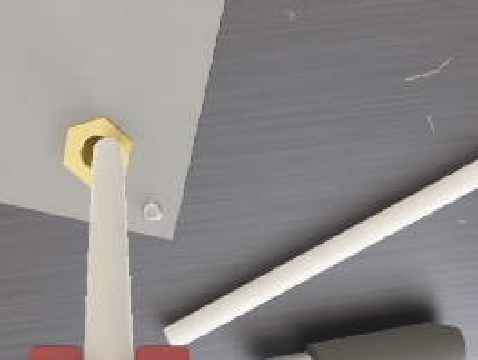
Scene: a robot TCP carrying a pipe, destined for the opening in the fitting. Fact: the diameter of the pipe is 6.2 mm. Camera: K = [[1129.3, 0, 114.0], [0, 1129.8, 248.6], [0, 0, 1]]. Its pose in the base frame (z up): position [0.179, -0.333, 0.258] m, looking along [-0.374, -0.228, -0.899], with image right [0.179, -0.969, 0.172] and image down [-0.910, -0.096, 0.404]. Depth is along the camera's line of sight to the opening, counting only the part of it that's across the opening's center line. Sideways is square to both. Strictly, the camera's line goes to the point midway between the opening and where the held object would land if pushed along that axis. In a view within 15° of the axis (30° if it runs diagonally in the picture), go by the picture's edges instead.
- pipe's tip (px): (108, 152)
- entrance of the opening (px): (97, 152)
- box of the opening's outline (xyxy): [80, 136, 114, 169]
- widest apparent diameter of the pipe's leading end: 31 px
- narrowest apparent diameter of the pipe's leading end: 29 px
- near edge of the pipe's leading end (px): (114, 139)
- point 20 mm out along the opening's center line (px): (82, 181)
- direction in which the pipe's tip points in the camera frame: [-0.01, -0.37, 0.93]
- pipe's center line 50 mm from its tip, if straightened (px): (66, 238)
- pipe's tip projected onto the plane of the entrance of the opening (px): (112, 144)
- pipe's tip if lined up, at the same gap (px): (92, 161)
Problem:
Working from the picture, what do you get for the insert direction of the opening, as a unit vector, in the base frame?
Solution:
[0.00, -0.30, -0.95]
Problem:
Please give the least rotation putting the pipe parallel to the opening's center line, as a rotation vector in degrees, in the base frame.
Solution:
[-8, -1, 0]
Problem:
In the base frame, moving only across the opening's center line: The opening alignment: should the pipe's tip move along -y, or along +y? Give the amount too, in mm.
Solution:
+y, 3 mm
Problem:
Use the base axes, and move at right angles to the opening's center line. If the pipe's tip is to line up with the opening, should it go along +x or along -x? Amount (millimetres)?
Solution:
-x, 2 mm
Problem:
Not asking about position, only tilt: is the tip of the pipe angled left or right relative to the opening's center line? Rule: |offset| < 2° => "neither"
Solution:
left
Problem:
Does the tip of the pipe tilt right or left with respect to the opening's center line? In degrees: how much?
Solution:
left, 7°
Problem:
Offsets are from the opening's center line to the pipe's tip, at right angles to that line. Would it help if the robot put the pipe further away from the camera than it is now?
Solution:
Yes
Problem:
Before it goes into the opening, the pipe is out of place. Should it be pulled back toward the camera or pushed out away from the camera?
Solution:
Pushed out
